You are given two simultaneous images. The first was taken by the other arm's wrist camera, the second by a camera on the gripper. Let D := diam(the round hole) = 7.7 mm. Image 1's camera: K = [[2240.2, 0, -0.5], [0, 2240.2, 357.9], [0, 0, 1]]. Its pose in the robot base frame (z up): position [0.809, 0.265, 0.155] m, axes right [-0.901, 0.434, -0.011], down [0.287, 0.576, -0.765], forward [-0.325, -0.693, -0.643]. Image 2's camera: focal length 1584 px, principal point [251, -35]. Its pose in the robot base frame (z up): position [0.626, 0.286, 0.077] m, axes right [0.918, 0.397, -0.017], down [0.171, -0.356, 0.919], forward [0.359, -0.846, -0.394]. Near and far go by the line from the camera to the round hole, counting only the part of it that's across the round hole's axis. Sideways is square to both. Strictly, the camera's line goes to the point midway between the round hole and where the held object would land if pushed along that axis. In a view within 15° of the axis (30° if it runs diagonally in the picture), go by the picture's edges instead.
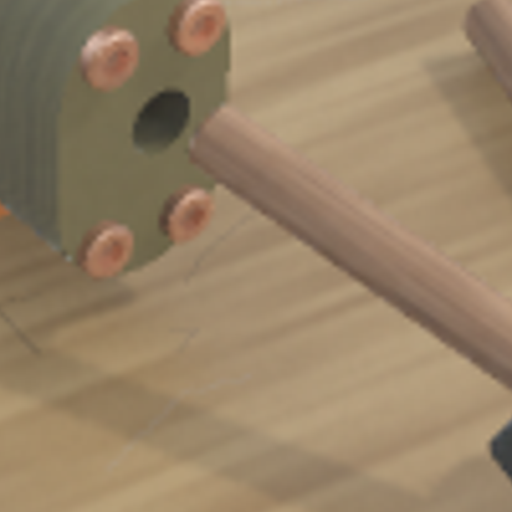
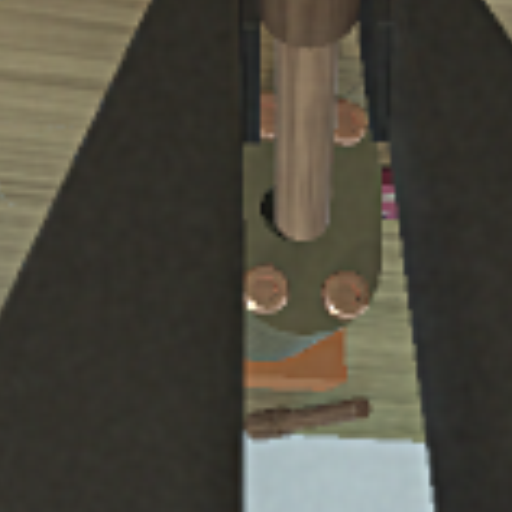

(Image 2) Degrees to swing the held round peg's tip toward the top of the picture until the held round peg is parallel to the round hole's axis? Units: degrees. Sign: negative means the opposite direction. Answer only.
+14

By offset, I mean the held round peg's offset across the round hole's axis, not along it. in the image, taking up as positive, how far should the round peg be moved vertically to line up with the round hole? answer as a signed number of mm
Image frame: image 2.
+2.8 mm
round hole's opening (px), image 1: [161, 122]
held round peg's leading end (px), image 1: [206, 130]
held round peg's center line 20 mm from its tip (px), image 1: [365, 242]
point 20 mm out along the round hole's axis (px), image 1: [287, 215]
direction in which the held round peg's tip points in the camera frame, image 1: [-0.75, -0.58, 0.33]
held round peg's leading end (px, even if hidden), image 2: [302, 218]
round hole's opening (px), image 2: [288, 210]
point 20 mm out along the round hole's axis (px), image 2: [331, 171]
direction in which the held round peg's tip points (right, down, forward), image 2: [0.01, 0.60, 0.80]
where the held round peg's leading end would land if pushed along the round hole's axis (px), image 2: [287, 231]
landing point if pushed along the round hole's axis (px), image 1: [162, 99]
